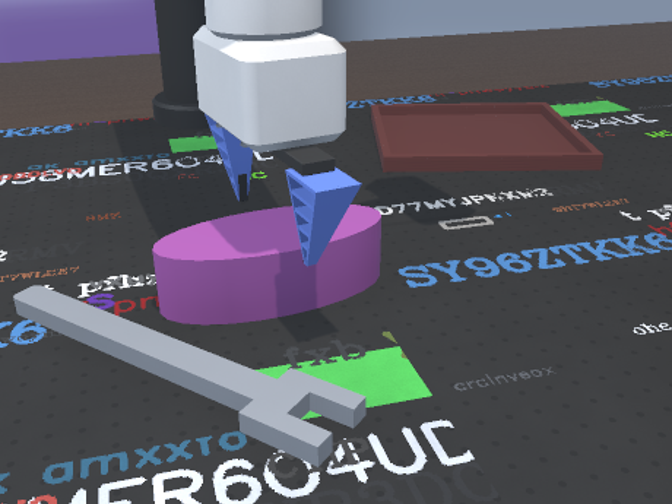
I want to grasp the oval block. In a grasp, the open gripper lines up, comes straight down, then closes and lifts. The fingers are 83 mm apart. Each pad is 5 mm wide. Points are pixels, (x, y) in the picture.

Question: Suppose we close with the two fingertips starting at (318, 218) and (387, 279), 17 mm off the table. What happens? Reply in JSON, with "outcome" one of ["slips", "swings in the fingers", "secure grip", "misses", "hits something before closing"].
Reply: {"outcome": "secure grip"}
